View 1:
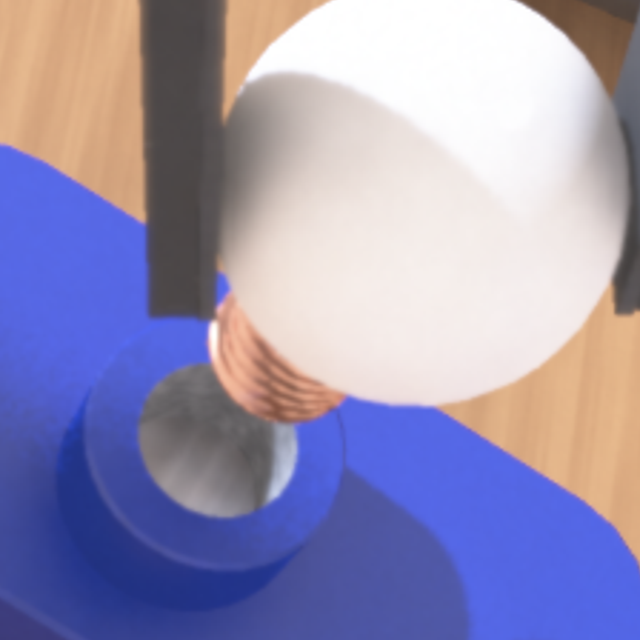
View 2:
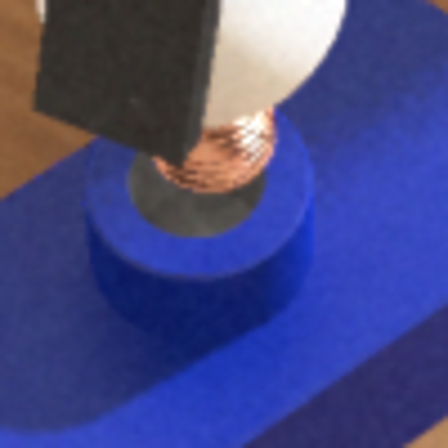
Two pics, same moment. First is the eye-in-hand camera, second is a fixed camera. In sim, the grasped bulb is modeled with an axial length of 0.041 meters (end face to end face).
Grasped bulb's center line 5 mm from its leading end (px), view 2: [208, 111]

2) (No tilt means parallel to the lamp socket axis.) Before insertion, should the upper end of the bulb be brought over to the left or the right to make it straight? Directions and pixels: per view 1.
left

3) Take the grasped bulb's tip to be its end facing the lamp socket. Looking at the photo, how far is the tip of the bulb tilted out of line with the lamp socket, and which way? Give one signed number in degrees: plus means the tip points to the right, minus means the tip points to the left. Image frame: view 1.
-2.4°
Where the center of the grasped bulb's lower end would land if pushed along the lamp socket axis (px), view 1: [241, 407]
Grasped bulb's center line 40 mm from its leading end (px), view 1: [496, 108]
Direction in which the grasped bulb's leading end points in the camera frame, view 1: [-0.28, 0.24, 0.93]
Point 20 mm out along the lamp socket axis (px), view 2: [188, 58]
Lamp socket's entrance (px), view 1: [218, 438]
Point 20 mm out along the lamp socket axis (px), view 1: [290, 340]

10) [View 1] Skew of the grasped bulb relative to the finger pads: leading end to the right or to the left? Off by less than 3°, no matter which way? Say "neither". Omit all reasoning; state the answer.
Left

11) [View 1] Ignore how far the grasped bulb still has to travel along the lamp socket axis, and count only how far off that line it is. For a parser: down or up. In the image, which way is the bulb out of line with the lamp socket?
up

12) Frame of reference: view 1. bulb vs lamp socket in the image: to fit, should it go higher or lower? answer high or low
low
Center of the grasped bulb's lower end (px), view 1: [280, 353]
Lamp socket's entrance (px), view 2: [197, 178]
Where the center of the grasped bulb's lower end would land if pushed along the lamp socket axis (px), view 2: [216, 205]
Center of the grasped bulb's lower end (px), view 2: [212, 140]
